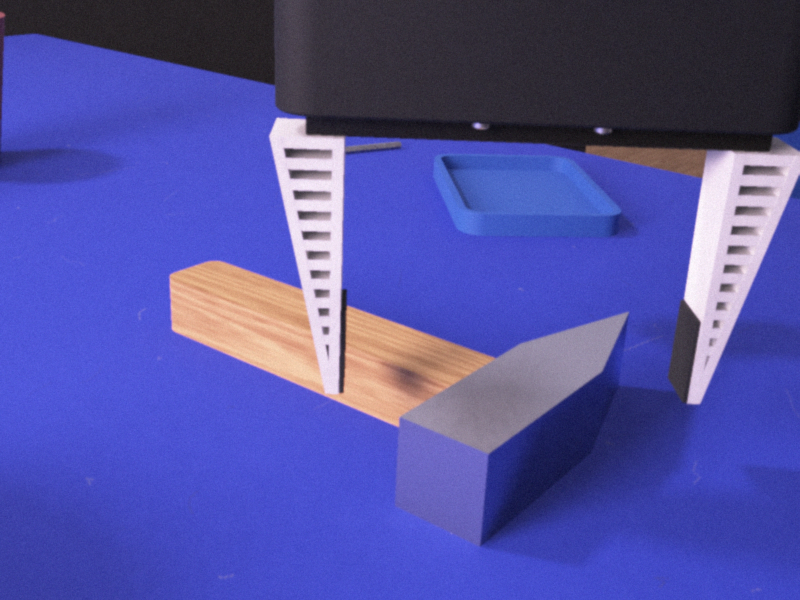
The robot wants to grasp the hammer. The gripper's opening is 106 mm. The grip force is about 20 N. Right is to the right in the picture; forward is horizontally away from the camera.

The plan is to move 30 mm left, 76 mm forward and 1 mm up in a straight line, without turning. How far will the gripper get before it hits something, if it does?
About 30 mm
